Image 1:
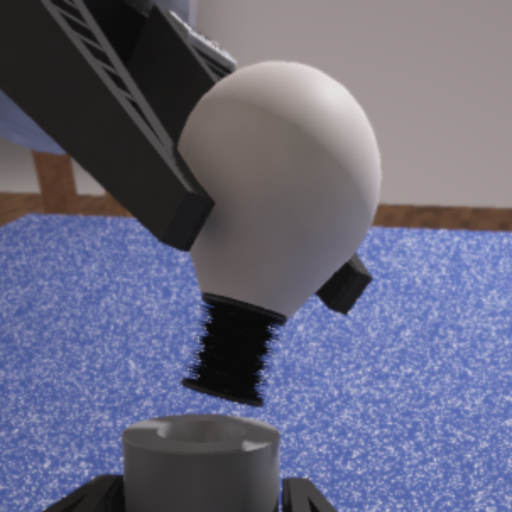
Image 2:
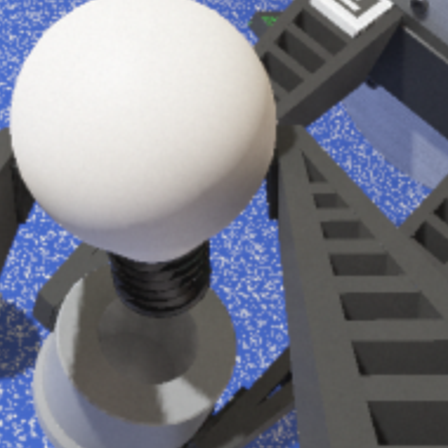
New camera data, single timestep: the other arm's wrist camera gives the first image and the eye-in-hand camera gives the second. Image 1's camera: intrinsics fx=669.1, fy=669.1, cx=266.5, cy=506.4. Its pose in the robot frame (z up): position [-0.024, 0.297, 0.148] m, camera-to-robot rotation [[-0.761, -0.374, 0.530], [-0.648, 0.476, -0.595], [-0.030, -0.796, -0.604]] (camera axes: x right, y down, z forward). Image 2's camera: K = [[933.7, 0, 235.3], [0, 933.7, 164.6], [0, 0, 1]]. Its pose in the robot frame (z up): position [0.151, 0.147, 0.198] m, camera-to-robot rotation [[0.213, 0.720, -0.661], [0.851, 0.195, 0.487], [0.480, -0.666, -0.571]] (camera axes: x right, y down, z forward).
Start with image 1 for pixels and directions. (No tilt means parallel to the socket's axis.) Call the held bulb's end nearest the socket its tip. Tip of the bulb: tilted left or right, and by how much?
Left by 15°
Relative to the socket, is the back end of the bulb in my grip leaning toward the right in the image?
Yes
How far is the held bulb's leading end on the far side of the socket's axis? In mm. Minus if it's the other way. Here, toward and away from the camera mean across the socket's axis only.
-6
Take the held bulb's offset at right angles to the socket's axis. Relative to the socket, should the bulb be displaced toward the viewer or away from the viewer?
Away from the viewer
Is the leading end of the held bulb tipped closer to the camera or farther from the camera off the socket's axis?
Closer
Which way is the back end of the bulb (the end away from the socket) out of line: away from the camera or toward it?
Away from the camera
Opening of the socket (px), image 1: (201, 430)
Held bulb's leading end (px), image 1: (221, 396)
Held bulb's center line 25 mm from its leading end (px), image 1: (257, 261)
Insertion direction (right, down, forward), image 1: [-0.02, 0.94, 0.35]
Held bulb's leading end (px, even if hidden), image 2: (162, 277)
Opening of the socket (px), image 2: (149, 335)
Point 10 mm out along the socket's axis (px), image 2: (161, 309)
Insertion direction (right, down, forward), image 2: [-0.28, 0.58, 0.77]
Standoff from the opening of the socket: 8 mm
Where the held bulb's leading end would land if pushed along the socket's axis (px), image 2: (152, 300)
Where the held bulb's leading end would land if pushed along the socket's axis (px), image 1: (222, 438)
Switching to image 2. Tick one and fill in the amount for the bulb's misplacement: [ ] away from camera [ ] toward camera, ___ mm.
Away from camera, 7 mm
